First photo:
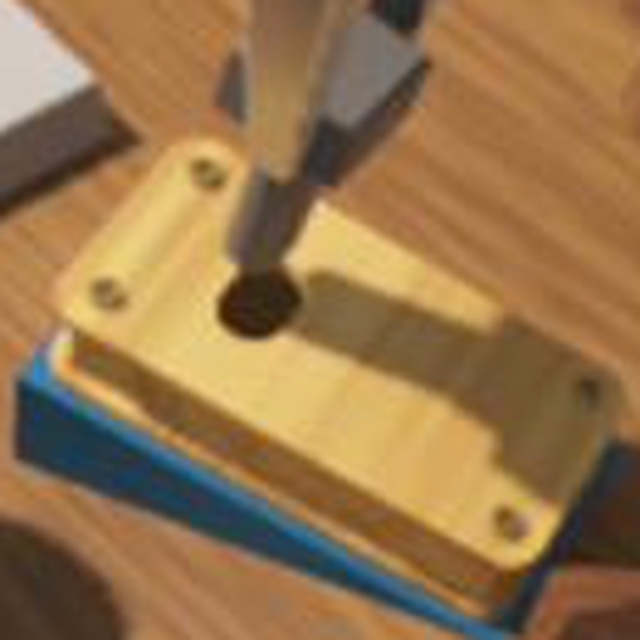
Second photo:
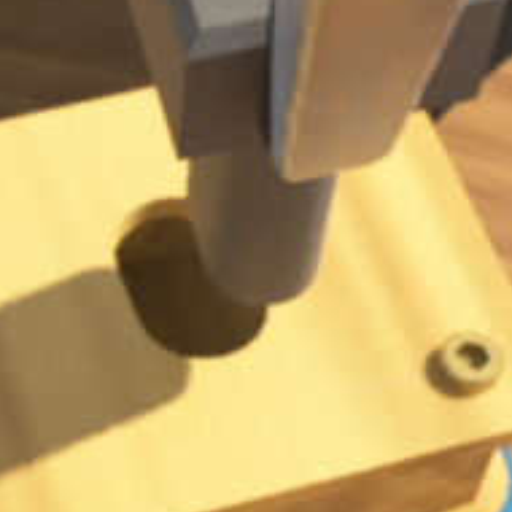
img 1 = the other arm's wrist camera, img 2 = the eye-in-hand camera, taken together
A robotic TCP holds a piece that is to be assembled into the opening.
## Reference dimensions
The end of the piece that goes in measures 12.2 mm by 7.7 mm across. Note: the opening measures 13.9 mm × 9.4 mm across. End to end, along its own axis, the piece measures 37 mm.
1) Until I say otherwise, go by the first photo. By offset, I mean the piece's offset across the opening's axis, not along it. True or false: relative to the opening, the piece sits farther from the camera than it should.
True
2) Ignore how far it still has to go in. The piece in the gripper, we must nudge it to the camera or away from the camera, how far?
To the camera, 3 mm.
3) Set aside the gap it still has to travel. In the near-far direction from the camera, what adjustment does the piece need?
Move it nearer the camera.
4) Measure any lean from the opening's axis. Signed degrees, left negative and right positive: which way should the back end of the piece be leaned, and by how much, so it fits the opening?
-6°
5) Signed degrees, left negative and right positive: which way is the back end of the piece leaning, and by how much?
+6°
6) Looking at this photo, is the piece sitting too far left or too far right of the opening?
It's sitting too far left.
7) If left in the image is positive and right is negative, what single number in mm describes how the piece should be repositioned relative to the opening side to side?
-2 mm
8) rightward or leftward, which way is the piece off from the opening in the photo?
leftward
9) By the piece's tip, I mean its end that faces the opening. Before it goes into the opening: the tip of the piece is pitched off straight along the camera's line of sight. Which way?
Toward the lens
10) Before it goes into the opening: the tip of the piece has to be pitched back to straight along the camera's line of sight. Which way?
Away from the lens
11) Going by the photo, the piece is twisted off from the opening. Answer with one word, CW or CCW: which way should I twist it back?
CCW
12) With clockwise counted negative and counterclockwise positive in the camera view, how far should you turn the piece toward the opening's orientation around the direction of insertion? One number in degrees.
+4°
